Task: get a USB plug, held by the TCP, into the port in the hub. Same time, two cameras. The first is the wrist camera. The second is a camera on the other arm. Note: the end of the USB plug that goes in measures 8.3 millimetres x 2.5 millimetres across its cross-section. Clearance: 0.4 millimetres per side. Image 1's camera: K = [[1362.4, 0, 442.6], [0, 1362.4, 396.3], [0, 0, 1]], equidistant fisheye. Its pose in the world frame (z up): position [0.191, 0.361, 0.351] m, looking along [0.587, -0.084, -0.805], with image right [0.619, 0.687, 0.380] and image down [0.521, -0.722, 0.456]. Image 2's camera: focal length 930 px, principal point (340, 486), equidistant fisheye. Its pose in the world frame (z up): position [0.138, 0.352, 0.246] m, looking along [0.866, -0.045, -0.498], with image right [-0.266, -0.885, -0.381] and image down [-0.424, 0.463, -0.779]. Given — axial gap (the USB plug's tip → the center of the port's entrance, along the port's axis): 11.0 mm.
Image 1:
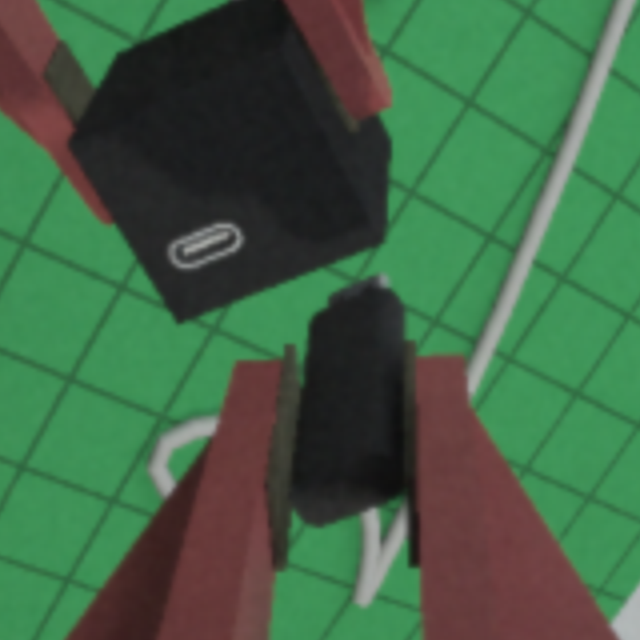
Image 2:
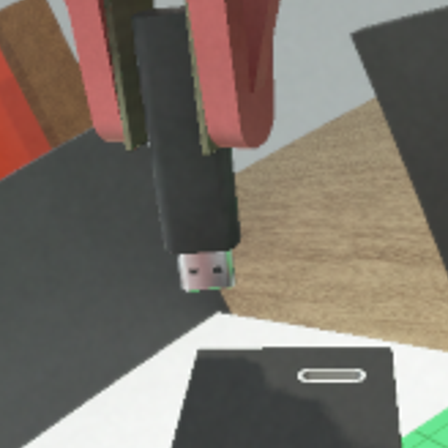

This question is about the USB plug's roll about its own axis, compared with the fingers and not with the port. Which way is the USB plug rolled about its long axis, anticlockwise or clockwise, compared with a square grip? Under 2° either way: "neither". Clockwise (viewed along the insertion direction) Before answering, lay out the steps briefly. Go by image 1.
Across its tip, its midline runs from (328, 303) to (389, 277)
Square in the fingers, that would run from (325, 291) to (392, 289)
So it's rolled about 23° anticlockwise
Final answer: Anticlockwise
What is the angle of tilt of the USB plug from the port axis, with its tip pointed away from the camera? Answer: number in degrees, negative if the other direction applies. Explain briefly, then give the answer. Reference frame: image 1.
If it were straight, the USB plug would be seen about 31° from end-on
It's seen about 26° from end-on
Its rear end leans 31 - 26 = 5° nearer to the camera, so its tip points further from the camera
Final answer: +5
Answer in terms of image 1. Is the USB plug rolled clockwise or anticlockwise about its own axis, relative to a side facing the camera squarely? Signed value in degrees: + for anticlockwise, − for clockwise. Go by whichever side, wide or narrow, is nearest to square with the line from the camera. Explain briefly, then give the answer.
Across its tip, its midline runs from (328, 303) to (389, 277)
Square to the camera, that would run from (325, 288) to (392, 292)
So it's rolled about 29° anticlockwise
Final answer: +29
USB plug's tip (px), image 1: (358, 290)
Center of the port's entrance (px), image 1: (205, 245)
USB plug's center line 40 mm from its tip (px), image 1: (347, 476)
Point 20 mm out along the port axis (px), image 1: (181, 329)
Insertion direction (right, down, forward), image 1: [-0.01, -0.58, 0.81]
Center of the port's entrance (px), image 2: (331, 375)
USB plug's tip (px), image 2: (209, 286)
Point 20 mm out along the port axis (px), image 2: (331, 250)
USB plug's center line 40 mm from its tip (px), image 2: (175, 28)
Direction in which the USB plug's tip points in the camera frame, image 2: [0.05, 0.76, 0.64]
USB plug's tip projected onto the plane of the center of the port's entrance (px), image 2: (214, 349)
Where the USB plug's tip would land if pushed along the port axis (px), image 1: (362, 246)
